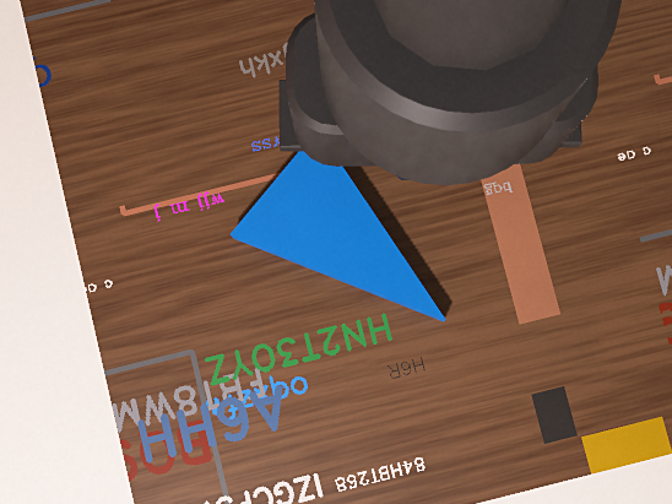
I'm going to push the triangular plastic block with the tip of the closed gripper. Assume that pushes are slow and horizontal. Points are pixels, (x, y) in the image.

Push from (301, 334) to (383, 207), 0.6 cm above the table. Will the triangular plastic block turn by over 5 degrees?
Yes.
